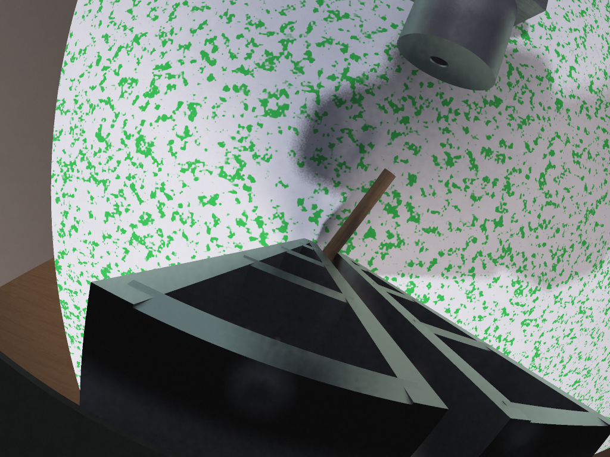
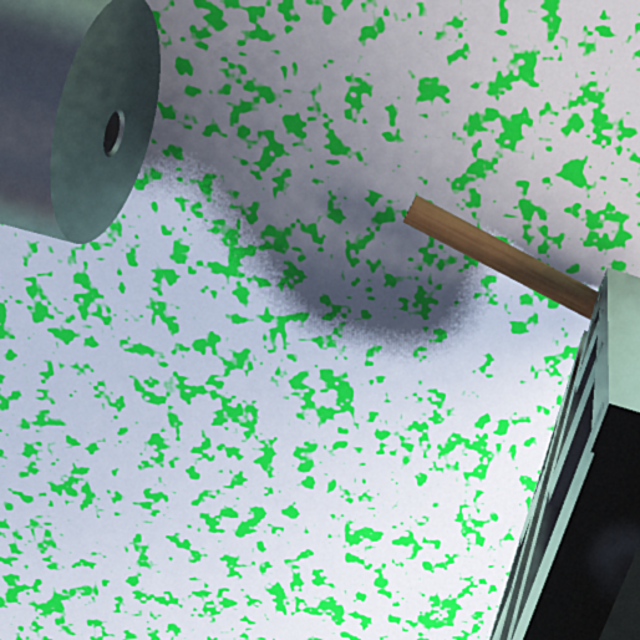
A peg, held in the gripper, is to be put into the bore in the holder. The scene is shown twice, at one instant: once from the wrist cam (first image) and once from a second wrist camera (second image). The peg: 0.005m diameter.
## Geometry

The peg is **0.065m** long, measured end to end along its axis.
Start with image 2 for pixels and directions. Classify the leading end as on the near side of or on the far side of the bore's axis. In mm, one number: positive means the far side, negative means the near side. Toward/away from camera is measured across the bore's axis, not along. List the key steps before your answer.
Image 2: leading end at [409, 208], bore at [114, 133]
Image 1: leading end at [390, 172], bore at [438, 61]
Let g be the gap along the axis, d the offset away from image 2's camera, and s the offset downward in image 2
s ≈ -1.6 mm
In image 2 it looks 43.0 mm out along the axis: 0.95 g + 0.32 d = 43.0
In image 1 it looks -0.5 mm across the axis (right is positive): -0.54 d - 0.84 s = -0.5
Solving: g = 44.1 mm, d = 3.4 mm
So: +3.4

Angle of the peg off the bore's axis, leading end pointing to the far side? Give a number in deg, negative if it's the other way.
-4

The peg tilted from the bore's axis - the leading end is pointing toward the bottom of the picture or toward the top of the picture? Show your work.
Leading end at [409, 208]
30 mm back along its center line: [569, 292]
If it were straight, that would be at [585, 259]
The difference has a component of 36.4 px toward the bottom of the picture
At about 5.91 px/mm, that's 36.4 / 5.91 = 6.2 mm
Its rear end leans asin(6.2 / 30) = 12° that way, so its leading end points toward the top of the picture
So: Up
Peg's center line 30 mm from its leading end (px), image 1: [339, 239]
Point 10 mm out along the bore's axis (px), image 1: [429, 85]
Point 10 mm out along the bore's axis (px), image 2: [183, 153]
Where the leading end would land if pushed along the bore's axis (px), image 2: [124, 125]
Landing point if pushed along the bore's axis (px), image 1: [436, 64]

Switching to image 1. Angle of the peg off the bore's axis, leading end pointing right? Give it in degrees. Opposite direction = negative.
+12

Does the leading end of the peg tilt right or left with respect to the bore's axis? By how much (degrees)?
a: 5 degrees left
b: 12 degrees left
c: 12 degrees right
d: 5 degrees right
c
